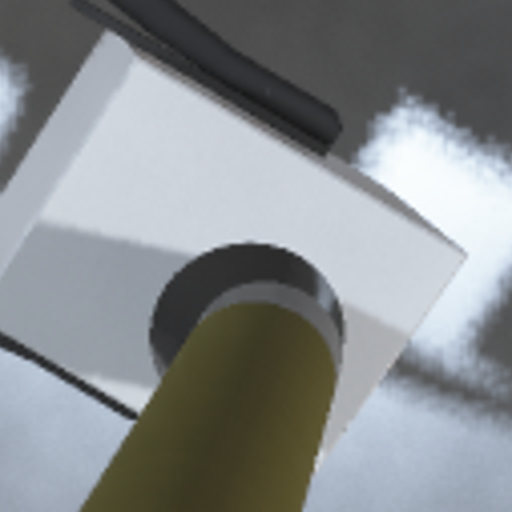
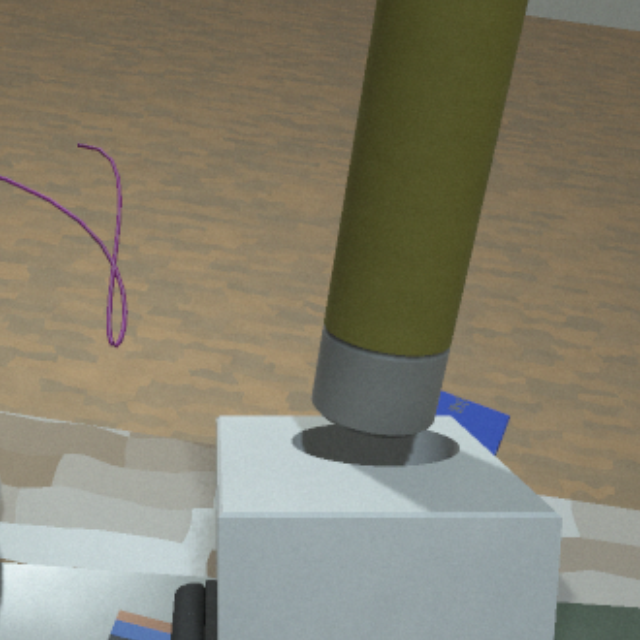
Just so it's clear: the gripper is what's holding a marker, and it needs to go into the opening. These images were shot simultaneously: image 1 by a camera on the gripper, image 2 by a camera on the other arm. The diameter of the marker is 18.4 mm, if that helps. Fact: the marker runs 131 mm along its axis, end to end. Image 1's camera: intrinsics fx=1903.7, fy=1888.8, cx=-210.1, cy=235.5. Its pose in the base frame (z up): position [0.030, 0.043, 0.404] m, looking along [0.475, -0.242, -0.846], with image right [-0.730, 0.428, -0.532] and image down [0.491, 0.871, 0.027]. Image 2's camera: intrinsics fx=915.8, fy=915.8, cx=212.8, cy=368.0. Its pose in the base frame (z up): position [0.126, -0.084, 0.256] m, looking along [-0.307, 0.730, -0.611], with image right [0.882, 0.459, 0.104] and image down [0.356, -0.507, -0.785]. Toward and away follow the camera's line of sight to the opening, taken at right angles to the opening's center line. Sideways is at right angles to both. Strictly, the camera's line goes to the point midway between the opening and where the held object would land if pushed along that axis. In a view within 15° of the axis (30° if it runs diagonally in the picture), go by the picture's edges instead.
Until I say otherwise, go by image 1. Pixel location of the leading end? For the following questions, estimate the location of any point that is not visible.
(267, 351)

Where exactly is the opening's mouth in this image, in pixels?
(246, 335)

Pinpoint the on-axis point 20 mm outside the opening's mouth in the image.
(269, 377)

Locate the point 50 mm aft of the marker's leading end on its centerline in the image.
(218, 462)

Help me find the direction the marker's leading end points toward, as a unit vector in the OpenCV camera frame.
[0.33, -0.17, 0.93]

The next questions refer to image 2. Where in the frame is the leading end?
(371, 412)

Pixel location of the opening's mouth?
(374, 442)

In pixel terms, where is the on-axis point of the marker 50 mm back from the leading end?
(438, 64)

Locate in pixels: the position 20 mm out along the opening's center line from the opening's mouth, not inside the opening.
(379, 308)

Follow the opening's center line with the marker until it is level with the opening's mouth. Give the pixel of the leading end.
(370, 438)

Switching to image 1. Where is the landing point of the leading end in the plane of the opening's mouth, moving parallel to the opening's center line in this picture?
(262, 342)

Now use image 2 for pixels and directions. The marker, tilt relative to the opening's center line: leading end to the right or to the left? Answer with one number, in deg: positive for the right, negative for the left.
-8.2

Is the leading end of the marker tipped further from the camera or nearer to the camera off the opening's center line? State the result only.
Further

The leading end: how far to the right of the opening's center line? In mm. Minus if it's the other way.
-0.6

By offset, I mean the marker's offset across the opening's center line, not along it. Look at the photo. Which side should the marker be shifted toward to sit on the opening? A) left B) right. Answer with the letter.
B

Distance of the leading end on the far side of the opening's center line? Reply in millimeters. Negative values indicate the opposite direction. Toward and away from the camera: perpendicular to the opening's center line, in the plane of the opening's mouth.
2.2

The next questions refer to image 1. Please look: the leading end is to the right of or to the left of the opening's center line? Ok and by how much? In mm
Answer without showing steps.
Right, 1.3 mm
